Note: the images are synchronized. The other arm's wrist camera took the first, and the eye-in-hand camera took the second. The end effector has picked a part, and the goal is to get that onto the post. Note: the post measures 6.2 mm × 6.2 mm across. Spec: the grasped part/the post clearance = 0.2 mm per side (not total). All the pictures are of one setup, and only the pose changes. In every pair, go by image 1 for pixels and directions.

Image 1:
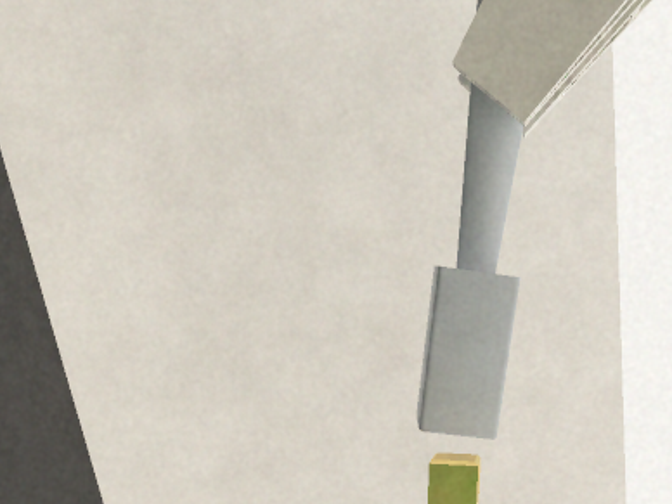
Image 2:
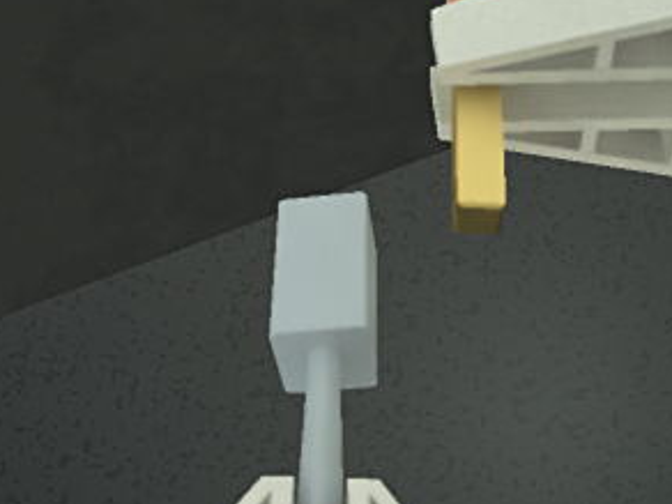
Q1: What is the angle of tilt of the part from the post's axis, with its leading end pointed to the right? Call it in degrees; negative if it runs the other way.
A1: -6
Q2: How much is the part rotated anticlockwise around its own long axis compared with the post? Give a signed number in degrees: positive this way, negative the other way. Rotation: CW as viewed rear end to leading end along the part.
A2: 10
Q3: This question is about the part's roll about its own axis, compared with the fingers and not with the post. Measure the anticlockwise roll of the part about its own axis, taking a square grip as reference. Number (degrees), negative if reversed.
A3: 10
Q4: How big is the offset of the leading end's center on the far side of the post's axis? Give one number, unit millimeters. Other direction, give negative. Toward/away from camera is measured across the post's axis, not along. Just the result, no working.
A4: 19.7
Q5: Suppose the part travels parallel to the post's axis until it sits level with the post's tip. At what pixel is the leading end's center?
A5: [454, 434]

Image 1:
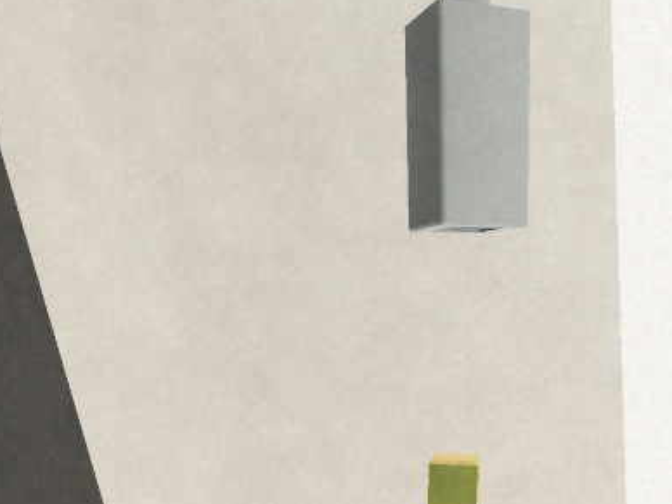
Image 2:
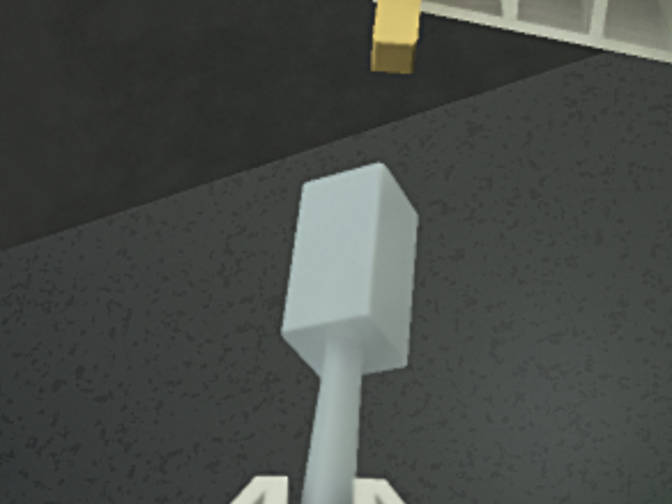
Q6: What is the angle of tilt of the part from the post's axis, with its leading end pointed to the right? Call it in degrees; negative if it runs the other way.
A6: 2
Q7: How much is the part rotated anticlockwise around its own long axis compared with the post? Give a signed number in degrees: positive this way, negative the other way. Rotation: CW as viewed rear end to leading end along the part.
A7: 28
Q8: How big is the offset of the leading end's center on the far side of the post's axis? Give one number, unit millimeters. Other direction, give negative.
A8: 2.0
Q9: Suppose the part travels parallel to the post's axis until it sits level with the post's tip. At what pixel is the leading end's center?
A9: [458, 454]

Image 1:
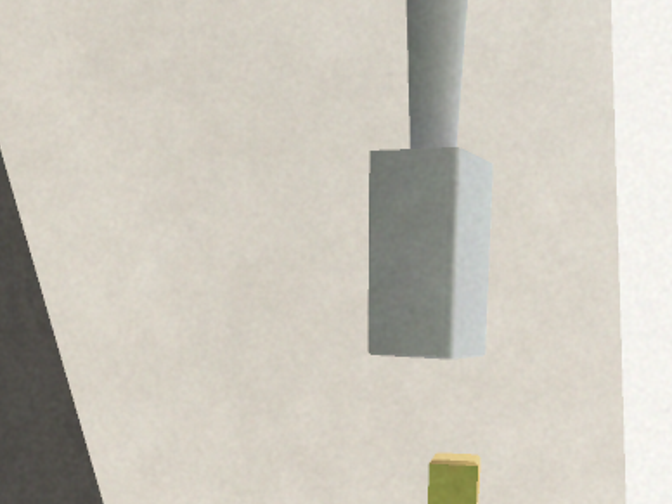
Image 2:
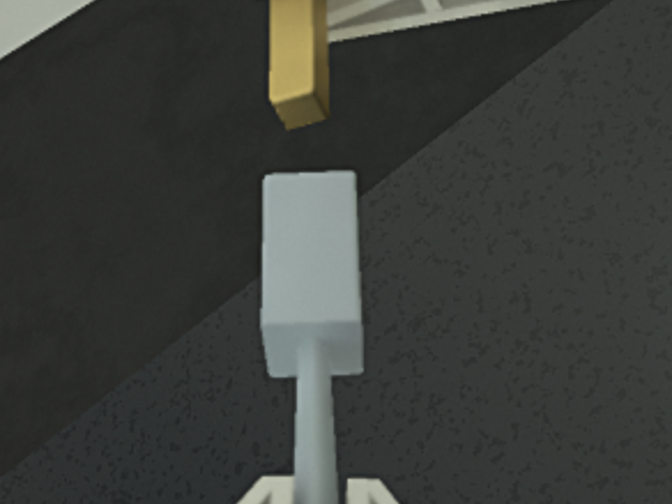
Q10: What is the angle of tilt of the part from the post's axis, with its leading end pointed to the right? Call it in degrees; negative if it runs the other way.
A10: 0
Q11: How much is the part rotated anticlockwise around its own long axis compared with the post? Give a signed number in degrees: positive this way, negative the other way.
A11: -18
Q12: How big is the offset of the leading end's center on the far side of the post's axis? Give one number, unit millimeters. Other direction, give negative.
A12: 0.3
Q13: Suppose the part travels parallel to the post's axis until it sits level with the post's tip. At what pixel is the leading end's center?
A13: [425, 455]

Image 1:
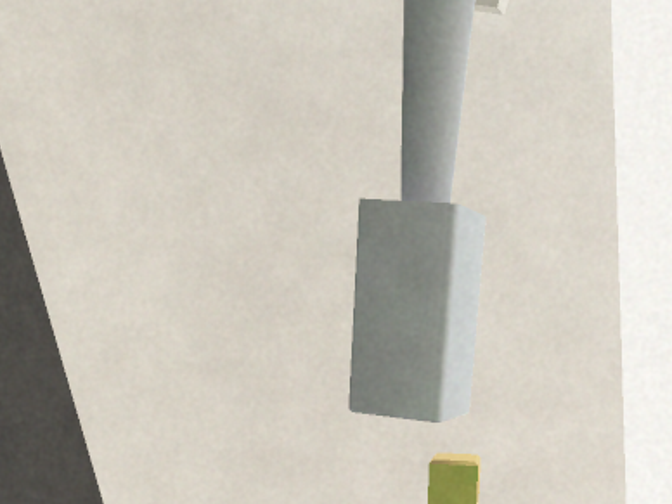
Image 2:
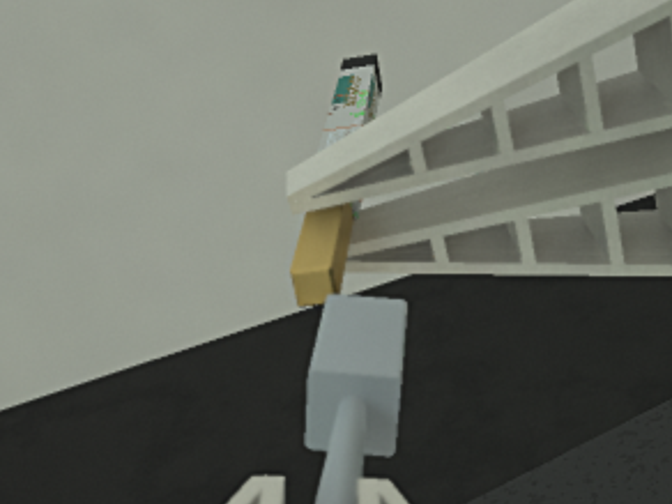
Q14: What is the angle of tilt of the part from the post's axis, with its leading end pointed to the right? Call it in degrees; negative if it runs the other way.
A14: -3
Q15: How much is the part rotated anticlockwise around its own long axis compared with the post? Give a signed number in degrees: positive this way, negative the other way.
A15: -13
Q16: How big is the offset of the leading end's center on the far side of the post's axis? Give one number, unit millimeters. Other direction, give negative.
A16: -6.5
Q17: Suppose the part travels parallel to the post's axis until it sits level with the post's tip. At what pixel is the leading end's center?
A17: [409, 464]
